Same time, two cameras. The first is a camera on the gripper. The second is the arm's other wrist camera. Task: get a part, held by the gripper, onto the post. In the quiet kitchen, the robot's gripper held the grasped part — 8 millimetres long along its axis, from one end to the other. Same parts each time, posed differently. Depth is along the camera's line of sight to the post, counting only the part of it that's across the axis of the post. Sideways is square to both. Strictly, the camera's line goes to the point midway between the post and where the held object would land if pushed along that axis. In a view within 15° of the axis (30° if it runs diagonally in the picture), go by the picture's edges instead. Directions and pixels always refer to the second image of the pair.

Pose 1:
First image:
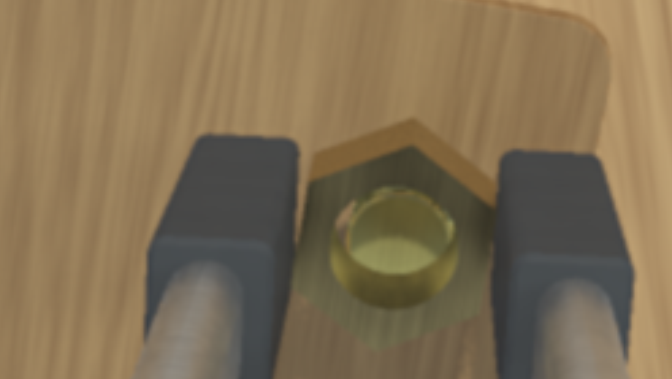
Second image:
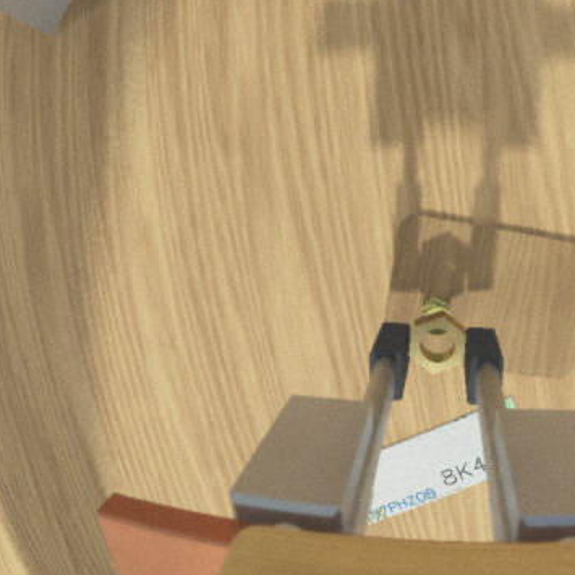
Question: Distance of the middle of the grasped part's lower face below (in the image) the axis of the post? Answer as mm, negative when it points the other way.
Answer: 4
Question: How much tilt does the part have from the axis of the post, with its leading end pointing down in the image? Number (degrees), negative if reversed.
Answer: -3
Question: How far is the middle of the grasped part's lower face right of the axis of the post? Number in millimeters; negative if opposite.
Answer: 0
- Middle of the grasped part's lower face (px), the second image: (438, 337)

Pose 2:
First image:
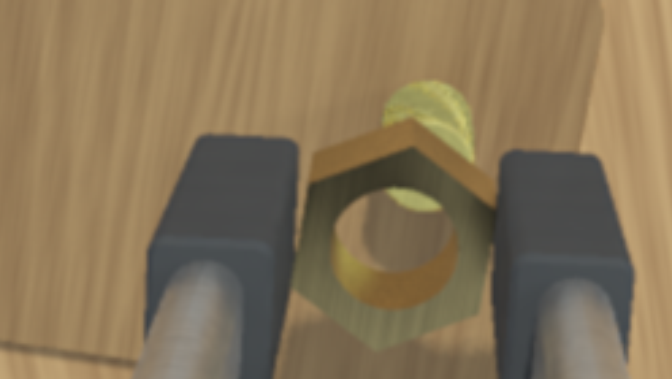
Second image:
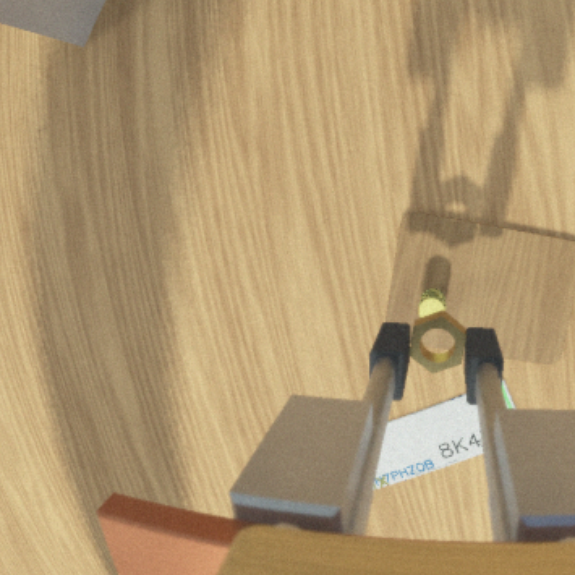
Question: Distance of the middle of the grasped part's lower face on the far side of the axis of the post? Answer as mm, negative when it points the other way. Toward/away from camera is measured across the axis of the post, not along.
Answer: 2
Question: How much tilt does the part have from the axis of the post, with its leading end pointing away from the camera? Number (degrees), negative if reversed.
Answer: 1
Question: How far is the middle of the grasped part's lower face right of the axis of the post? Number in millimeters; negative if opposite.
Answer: 3
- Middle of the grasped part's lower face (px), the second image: (438, 337)

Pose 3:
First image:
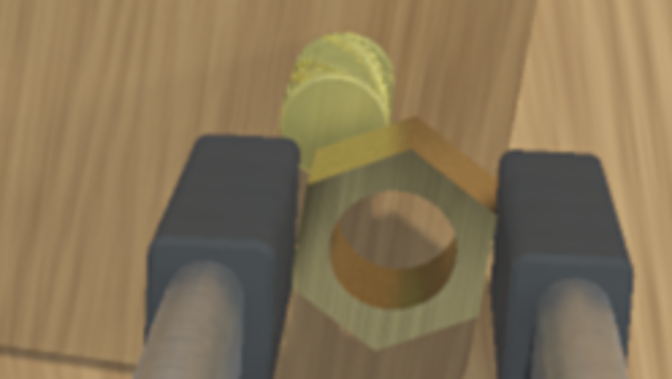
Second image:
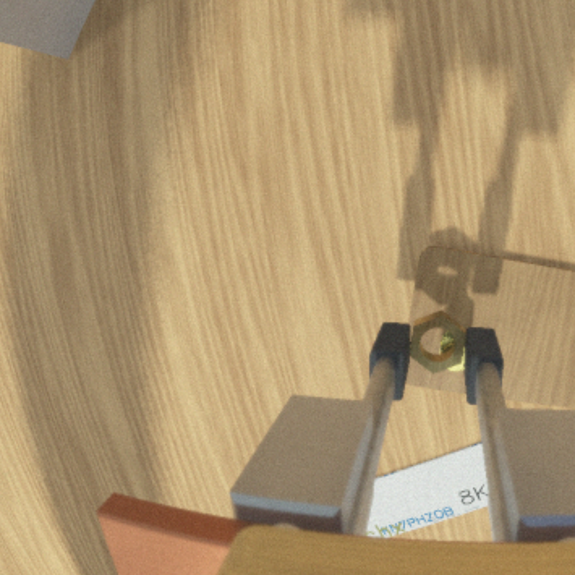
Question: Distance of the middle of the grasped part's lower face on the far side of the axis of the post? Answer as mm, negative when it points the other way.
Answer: -7
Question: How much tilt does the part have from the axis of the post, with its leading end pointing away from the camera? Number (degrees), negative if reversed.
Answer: 3
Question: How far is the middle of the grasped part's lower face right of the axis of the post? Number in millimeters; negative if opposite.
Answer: -6
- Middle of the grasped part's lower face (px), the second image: (437, 338)

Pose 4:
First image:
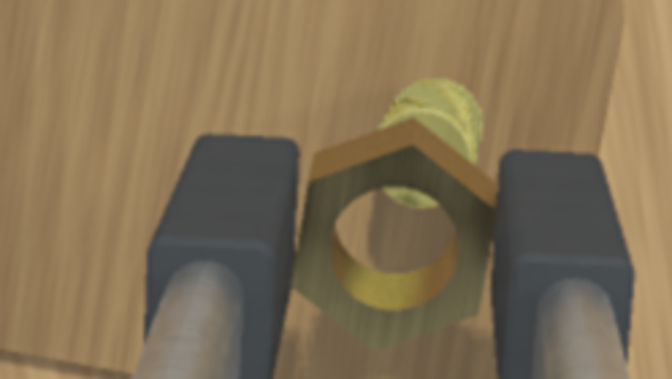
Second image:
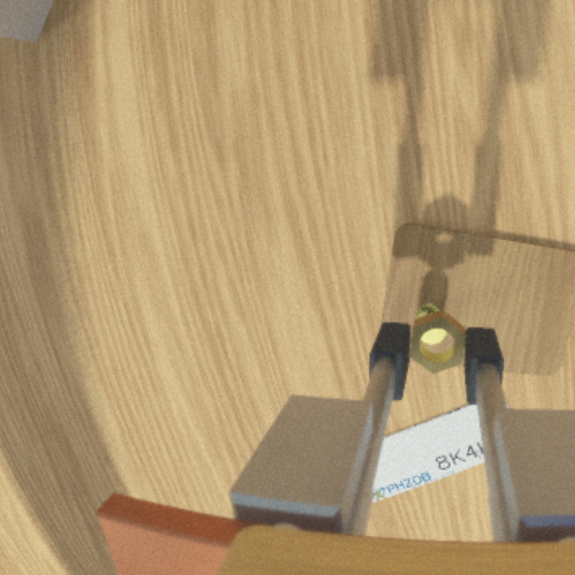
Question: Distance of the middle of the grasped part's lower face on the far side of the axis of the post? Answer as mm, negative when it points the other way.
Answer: -2
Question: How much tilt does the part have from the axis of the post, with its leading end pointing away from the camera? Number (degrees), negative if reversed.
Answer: 5
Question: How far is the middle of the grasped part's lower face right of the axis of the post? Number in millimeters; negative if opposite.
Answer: 2
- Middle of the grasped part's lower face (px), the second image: (438, 337)

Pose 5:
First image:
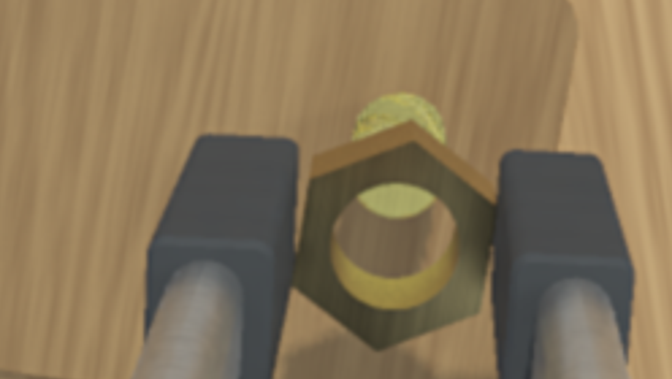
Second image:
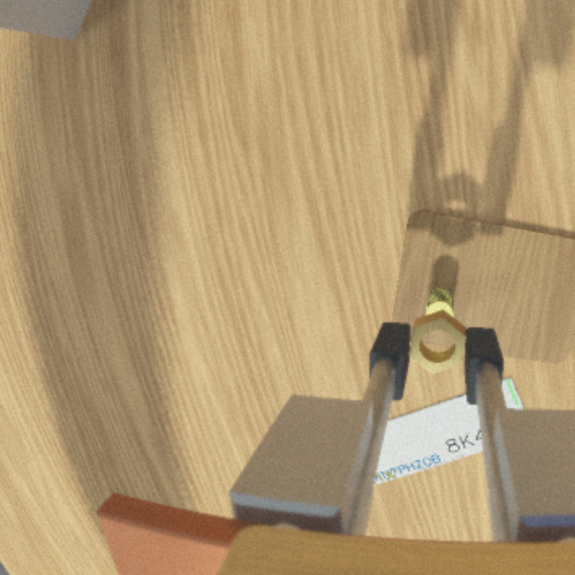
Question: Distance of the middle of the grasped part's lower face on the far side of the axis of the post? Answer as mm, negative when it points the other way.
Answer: 0
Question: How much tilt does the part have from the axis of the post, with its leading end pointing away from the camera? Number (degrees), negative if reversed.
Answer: 1
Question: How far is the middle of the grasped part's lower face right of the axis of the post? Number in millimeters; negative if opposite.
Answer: 0
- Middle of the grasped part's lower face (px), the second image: (438, 336)

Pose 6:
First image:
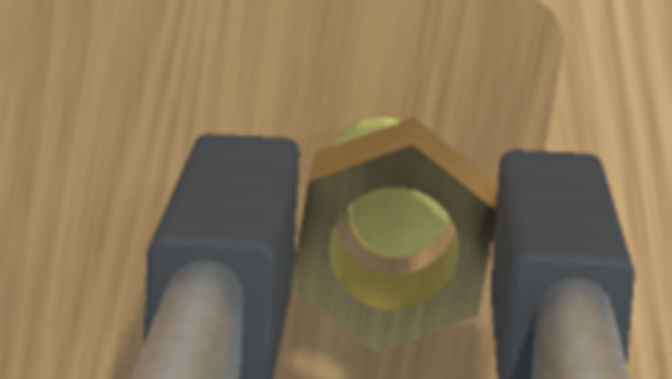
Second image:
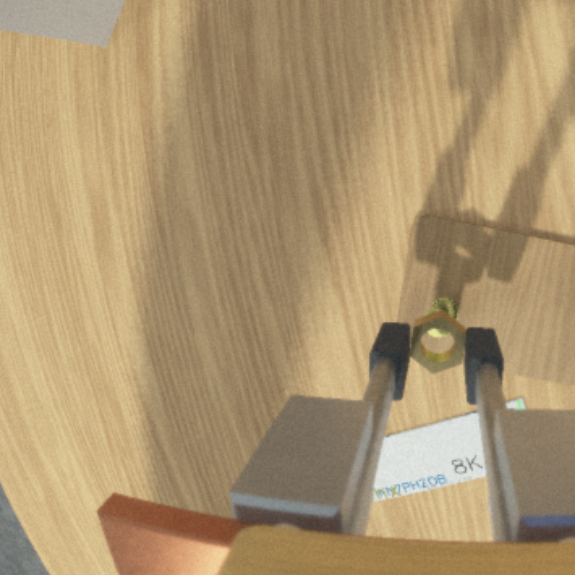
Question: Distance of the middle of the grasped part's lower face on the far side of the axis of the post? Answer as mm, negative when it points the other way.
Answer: 1
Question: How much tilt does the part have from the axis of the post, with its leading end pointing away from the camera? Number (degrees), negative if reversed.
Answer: 6
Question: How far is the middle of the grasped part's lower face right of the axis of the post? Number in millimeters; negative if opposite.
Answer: 2
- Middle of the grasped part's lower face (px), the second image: (438, 337)
